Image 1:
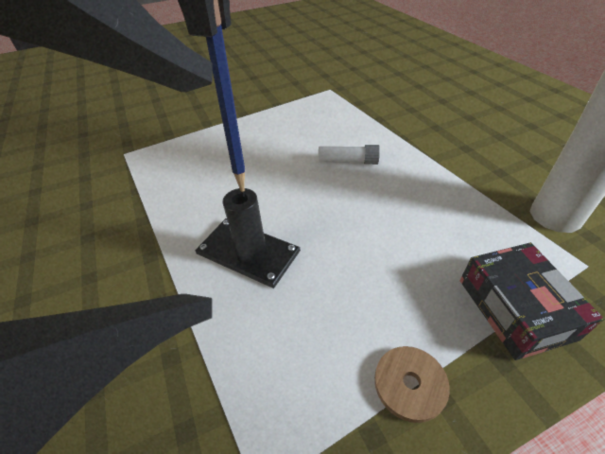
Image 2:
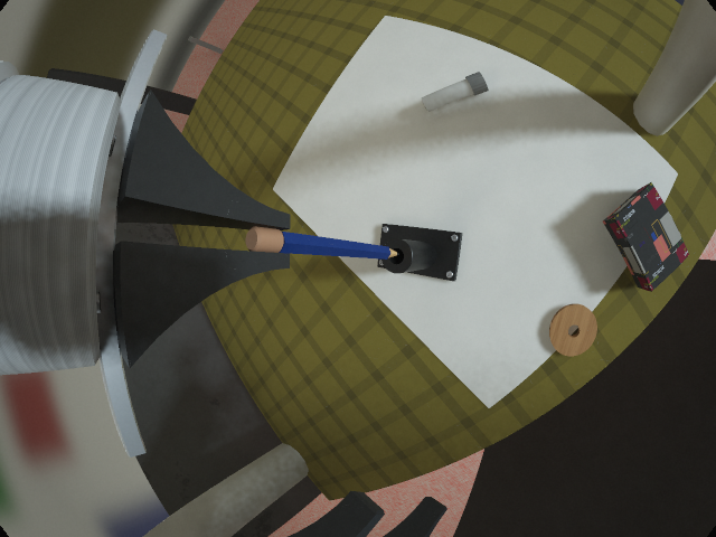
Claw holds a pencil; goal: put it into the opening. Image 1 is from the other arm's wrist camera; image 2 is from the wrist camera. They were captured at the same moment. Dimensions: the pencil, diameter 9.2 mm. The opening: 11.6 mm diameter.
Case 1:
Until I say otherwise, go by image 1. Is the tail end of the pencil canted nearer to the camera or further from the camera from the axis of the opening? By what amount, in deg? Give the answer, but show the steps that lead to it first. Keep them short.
If it were straight, the pencil would be seen about 50° from end-on
It's seen about 53° from end-on
Its tail end leans 53 - 50 = 3° further from the camera, so its leading end points nearer to the camera
Answer: 3° further

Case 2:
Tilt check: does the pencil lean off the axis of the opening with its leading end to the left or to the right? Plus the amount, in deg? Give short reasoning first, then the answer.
Leading end at (243, 196)
50 mm back along its center line: (231, 132)
If it were straight, that would be at (230, 135)
The difference has a component of 2.1 px to the right
At about 1.64 px/mm, that's 2.1 / 1.64 = 1.3 mm
Its tail end leans asin(1.3 / 50) = 1° that way, so its leading end points to the left
Answer: 1° left

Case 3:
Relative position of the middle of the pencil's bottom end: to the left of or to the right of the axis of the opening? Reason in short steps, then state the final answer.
Leading end at (243, 196), opening at (239, 198)
Gap along the axis ≈ 1.7 mm
Pushed straight in, it lands at (243, 198)
Its miss has a component of 4.2 px to the right
Scale that way ≈ 1.41 px/mm
Offset = 4.2 / 1.41 = 3.0 mm
Answer: right
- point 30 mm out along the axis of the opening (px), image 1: (232, 164)
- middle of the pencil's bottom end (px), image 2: (398, 254)
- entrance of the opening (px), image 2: (396, 256)
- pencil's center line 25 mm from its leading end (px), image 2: (382, 252)
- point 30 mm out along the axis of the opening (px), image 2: (376, 256)
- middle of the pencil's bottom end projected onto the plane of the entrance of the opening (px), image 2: (399, 254)

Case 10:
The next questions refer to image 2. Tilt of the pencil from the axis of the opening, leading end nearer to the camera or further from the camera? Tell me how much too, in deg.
0°

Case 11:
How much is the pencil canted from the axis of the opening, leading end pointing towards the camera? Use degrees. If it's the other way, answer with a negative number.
0
